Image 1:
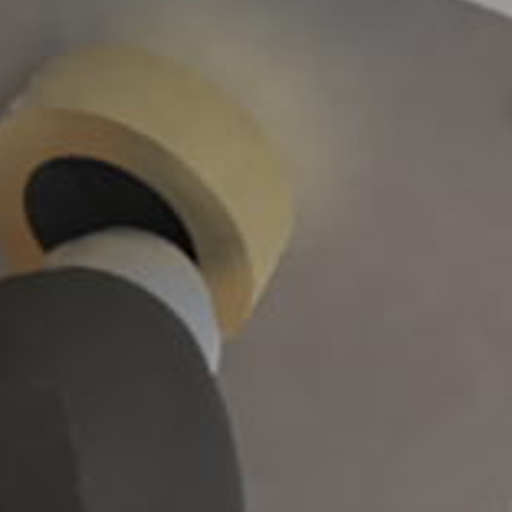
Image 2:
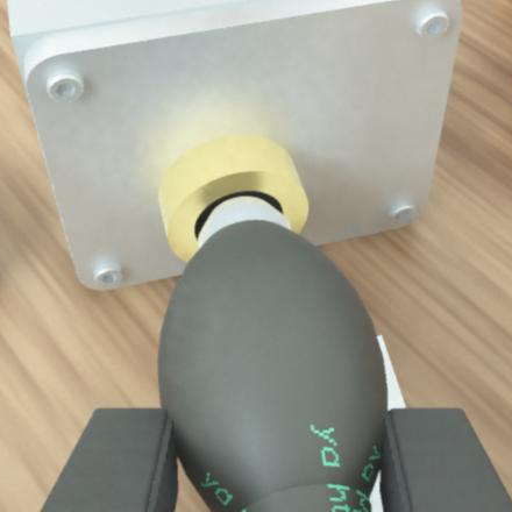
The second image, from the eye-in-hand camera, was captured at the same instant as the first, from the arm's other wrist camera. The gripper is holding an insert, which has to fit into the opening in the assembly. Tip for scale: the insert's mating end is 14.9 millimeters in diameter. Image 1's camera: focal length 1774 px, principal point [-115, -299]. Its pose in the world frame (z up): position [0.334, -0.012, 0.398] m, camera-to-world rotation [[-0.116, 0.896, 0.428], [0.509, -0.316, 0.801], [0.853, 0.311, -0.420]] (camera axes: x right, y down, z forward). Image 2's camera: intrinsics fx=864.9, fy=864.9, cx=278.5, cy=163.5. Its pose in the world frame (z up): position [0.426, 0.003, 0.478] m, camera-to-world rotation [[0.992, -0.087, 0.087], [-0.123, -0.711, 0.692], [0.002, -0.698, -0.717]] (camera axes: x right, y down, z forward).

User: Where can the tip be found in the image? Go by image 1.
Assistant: [141, 287]
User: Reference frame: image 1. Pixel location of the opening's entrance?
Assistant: [108, 234]
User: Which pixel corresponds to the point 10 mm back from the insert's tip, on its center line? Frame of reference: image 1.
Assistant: [96, 376]
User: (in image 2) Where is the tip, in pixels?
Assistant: [241, 221]
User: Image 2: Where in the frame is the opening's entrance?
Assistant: [239, 222]
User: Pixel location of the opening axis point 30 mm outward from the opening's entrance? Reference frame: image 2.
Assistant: [286, 374]
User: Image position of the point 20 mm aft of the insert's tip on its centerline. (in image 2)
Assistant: [260, 317]
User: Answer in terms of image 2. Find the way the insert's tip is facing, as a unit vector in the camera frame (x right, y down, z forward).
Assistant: [-0.17, -0.65, 0.74]
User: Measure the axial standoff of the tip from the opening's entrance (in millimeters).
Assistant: 3.6 mm
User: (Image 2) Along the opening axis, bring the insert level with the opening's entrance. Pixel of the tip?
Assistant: [236, 205]
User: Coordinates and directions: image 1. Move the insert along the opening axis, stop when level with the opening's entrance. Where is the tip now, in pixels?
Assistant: [160, 256]
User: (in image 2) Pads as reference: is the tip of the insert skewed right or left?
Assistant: Left
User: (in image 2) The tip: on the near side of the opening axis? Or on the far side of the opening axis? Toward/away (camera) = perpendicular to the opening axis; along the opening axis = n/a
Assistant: Near side
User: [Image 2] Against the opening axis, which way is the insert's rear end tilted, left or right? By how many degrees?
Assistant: Left, 4.7°
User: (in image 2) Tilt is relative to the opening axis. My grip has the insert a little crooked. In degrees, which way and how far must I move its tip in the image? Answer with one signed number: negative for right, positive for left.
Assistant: 4.7°
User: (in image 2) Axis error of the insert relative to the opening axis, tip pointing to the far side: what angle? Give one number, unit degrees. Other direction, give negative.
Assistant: +5.3
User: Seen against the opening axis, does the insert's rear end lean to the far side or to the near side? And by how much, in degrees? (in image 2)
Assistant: Near side, 5.3°
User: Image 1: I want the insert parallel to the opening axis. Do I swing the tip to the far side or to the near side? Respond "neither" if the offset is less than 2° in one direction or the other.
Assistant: Near side
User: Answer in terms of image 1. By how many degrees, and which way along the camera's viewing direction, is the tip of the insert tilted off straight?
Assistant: 6.4° away from the camera
